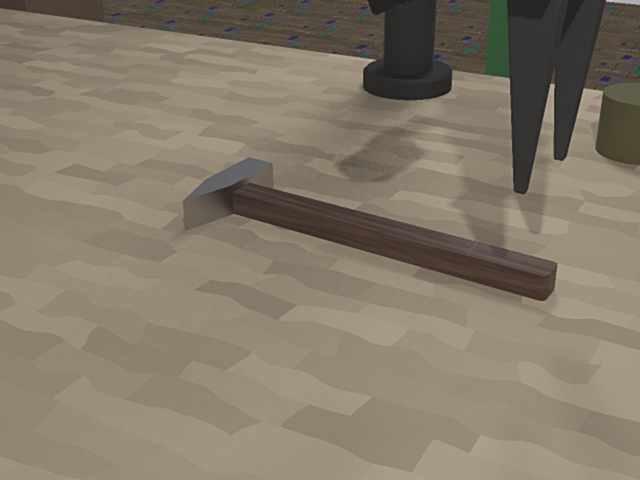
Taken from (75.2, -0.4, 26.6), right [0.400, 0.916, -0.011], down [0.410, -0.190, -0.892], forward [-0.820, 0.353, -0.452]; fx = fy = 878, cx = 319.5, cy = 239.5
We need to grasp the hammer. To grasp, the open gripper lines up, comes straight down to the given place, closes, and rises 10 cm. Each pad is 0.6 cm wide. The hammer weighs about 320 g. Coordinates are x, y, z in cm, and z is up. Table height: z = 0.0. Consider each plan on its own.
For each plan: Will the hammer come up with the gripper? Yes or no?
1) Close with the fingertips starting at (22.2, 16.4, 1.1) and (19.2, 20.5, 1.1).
Yes
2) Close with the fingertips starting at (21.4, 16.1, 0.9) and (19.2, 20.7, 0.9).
Yes
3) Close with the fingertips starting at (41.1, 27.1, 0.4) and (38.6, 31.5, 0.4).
No
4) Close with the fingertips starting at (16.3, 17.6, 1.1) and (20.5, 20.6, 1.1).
Yes
